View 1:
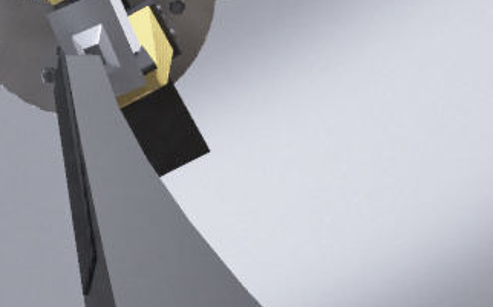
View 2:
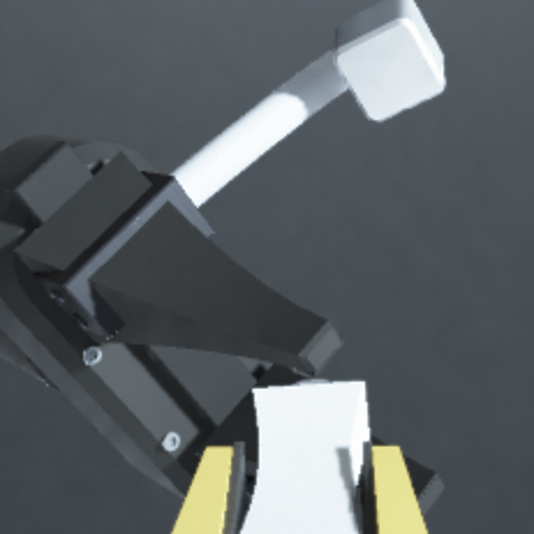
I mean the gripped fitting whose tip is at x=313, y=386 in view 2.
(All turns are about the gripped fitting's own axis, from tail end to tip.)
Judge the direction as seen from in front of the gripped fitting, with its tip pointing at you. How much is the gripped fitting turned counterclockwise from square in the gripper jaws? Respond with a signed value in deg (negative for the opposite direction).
-5
